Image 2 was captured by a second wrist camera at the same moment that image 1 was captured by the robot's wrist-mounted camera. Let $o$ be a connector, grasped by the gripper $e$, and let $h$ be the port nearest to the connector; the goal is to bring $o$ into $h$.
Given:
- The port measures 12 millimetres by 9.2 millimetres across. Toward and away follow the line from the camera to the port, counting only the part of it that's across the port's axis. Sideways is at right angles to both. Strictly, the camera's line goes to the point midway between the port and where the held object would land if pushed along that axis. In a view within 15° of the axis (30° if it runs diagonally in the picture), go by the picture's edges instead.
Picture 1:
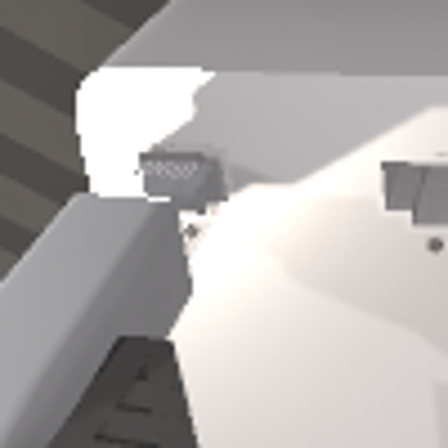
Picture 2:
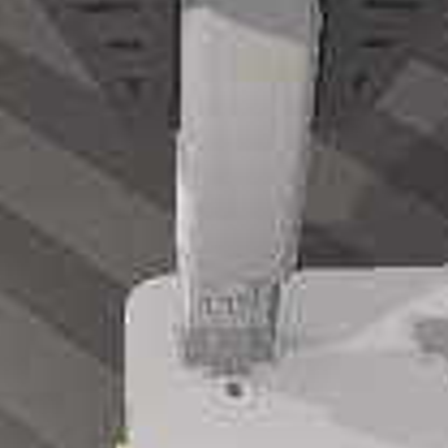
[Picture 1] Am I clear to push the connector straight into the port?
Yes. It's lined up and straight, so push it straight in.
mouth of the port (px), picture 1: (181, 175)
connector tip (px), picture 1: (176, 183)
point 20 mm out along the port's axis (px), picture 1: (123, 258)
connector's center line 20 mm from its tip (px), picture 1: (116, 268)
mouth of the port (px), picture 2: (227, 345)
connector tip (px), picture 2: (228, 334)
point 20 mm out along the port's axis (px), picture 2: (235, 231)
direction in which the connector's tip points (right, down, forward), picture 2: [0.04, 0.76, 0.64]
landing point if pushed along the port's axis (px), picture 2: (227, 345)
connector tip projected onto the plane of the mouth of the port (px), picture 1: (181, 175)
